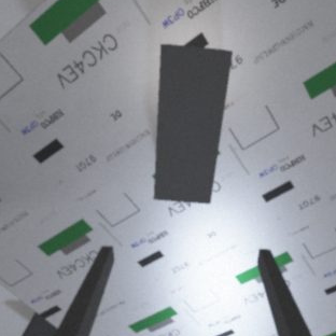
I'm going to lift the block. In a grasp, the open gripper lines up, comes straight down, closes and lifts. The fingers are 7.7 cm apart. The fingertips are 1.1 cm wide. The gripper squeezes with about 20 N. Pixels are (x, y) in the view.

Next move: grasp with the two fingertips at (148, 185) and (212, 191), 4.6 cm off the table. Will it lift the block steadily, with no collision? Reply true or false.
false
